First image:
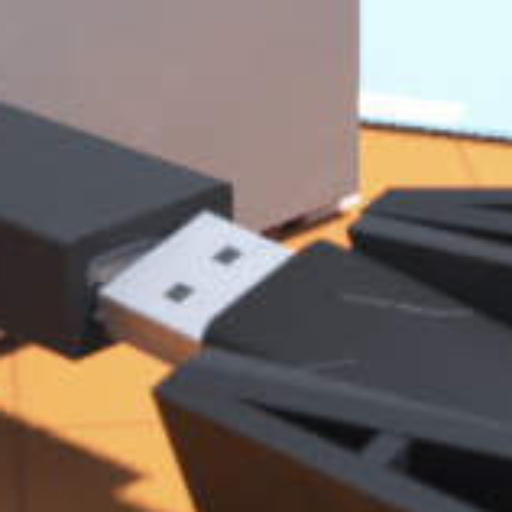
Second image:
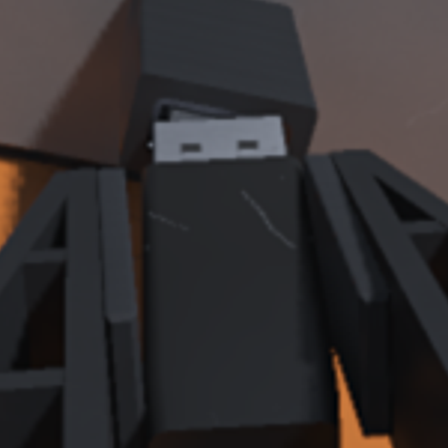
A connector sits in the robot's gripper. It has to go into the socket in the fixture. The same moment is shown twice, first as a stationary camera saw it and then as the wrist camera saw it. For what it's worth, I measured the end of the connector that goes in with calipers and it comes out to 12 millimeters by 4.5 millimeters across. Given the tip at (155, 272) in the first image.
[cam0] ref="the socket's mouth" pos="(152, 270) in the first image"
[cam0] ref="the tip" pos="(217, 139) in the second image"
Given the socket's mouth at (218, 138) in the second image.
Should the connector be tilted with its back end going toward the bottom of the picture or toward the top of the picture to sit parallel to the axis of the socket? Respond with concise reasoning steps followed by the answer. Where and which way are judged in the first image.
Tip at (155, 272)
20 mm back along its center line: (347, 363)
If it were straight, that would be at (345, 346)
The difference has a component of 15.1 px toward the bottom of the picture
At about 13.68 px/mm, that's 15.1 / 13.68 = 1.1 mm
Its back end leans asin(1.1 / 20) = 3° that way, so its tip points toward the top of the picture
Answer: up

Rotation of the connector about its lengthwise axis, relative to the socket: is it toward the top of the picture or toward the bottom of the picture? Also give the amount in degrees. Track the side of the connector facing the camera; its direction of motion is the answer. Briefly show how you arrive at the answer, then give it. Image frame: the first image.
Across its tip, its midline runs from (100, 314) to (208, 232)
Matched to the socket, that would run from (98, 295) to (210, 250)
So it's rolled about 16° toward the bottom of the picture
Answer: down, 16 degrees

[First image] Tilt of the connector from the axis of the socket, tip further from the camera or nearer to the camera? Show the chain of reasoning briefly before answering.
If it were straight, the connector would be seen about 48° from end-on
It's seen about 51° from end-on
Its back end leans 51 - 48 = 3° further from the camera, so its tip points nearer to the camera
Answer: nearer

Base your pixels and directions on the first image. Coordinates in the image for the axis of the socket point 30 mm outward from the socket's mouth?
(446, 384)

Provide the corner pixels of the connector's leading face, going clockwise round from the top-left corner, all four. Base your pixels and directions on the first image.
(94, 291), (204, 209), (213, 254), (105, 337)

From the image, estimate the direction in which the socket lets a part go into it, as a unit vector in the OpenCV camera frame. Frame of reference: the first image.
[-0.77, -0.26, 0.58]

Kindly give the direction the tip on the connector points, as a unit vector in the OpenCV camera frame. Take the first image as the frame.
[-0.77, -0.32, 0.55]

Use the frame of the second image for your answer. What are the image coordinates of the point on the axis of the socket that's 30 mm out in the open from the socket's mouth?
(236, 286)

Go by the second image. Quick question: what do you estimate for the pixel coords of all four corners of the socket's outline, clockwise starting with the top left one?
(161, 103), (286, 128), (274, 172), (150, 147)

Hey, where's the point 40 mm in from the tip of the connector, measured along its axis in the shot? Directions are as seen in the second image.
(238, 383)

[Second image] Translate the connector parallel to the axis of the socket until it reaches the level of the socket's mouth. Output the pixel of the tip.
(217, 138)

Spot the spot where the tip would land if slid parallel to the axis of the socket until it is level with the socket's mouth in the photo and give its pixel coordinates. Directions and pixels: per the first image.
(152, 271)
